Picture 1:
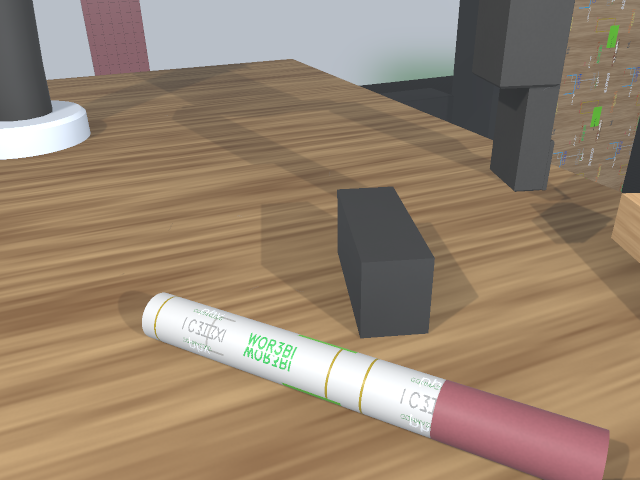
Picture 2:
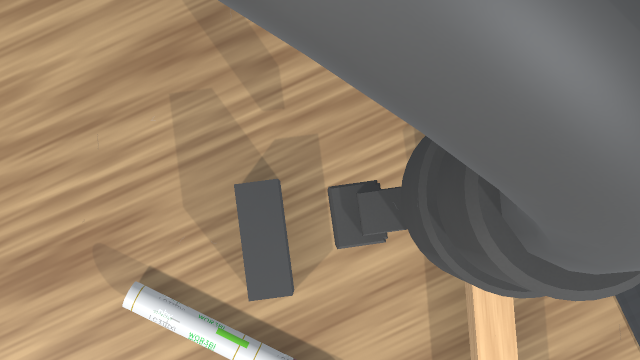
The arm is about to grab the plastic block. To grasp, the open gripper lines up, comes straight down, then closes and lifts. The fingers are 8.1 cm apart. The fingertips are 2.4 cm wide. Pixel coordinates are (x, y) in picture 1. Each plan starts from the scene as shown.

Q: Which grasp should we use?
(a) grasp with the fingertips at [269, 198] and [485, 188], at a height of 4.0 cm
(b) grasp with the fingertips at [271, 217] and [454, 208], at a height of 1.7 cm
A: (b)

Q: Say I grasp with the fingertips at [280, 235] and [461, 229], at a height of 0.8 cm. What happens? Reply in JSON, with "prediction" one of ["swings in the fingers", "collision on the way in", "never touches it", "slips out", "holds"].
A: {"prediction": "holds"}

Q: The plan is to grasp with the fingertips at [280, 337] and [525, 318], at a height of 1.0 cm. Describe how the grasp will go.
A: A finger hits the marker on the way in.

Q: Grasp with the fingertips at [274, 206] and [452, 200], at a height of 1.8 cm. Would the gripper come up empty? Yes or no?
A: Yes

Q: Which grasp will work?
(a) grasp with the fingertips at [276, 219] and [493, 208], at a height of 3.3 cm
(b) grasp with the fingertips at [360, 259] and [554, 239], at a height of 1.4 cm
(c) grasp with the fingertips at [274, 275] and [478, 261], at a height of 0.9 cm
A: (c)

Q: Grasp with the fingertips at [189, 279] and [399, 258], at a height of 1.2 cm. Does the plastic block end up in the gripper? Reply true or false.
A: false
